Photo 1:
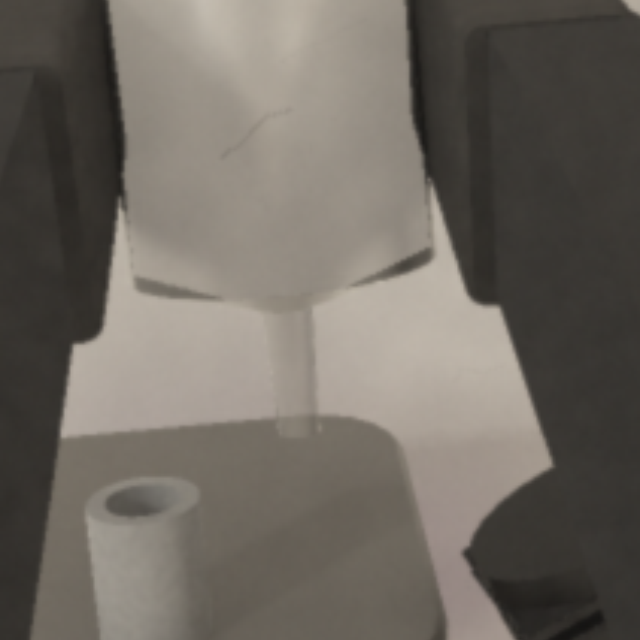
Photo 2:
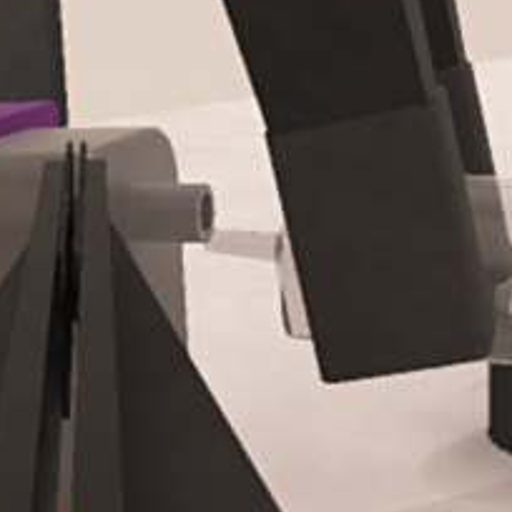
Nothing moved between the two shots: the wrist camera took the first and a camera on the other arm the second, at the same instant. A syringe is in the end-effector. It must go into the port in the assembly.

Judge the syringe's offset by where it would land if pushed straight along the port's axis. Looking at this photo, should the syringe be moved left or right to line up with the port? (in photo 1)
It should be moved left.
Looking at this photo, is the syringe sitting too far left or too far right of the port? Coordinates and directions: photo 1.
It's sitting too far right.
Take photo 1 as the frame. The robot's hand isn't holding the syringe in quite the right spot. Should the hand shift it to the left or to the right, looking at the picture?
It should shift it to the left.
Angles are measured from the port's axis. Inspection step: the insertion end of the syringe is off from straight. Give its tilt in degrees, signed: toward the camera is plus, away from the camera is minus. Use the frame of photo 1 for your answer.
6°
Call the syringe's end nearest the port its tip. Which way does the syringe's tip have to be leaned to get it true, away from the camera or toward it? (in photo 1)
Away
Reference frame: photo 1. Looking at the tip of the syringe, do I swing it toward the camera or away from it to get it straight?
Away
